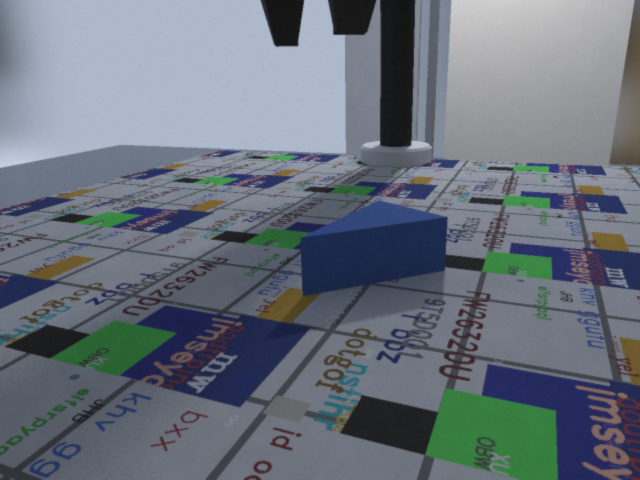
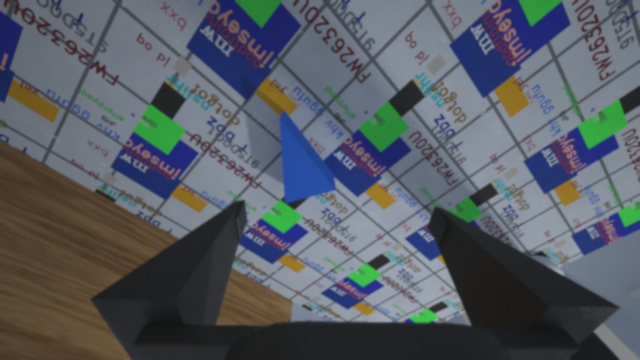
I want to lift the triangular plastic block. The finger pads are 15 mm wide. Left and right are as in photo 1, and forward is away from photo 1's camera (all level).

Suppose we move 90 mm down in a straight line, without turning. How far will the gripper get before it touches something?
All the way
